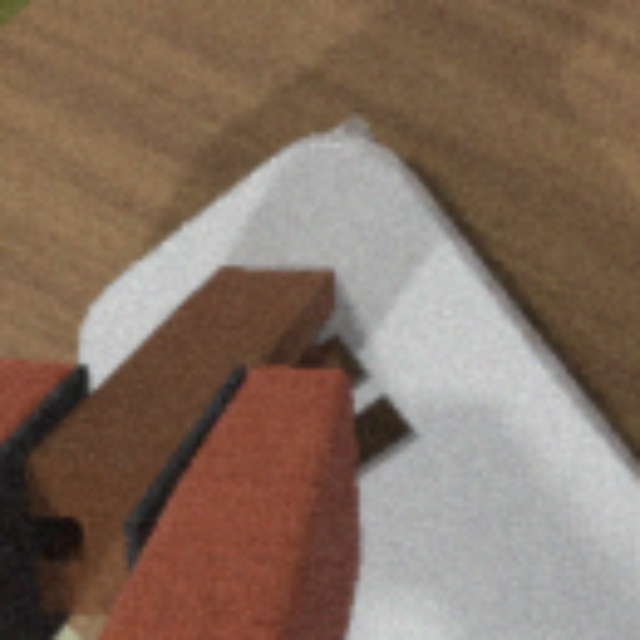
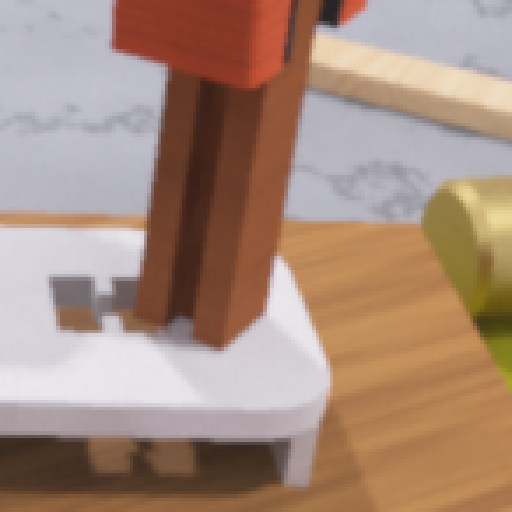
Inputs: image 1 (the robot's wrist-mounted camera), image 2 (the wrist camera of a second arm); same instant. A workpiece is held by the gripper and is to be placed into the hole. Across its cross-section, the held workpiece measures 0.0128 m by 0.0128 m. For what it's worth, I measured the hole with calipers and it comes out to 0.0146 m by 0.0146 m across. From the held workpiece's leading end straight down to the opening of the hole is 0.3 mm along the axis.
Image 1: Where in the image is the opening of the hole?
x=327, y=421

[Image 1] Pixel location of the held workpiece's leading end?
x=279, y=325

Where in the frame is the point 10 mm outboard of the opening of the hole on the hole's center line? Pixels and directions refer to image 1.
x=308, y=456

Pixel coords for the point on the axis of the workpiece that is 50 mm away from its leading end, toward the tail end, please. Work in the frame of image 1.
x=136, y=505

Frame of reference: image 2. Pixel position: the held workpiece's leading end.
x=200, y=315

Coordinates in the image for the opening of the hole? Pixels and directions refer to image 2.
x=108, y=304

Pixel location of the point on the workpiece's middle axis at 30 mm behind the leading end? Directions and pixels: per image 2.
x=233, y=103

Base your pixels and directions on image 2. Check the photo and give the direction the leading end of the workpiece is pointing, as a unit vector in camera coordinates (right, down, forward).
[-0.06, 0.88, 0.47]

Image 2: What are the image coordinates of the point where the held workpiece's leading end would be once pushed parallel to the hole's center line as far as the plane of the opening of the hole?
x=199, y=317

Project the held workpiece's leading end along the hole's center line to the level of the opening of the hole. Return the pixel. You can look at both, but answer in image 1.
x=279, y=324

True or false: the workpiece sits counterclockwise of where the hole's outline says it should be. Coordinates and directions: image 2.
False.

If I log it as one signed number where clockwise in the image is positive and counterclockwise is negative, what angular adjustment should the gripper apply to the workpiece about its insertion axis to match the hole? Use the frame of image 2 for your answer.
-36°

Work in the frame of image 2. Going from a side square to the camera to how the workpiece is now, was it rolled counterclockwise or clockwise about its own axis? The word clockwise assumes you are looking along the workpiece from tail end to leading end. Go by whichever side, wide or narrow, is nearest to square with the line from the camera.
Clockwise

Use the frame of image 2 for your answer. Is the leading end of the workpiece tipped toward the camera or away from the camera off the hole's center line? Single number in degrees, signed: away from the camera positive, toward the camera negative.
0

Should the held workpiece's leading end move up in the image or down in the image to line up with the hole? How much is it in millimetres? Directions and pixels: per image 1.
Down, 11.0 mm

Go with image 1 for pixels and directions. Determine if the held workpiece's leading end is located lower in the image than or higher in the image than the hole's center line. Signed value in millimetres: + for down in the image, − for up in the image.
-11.0
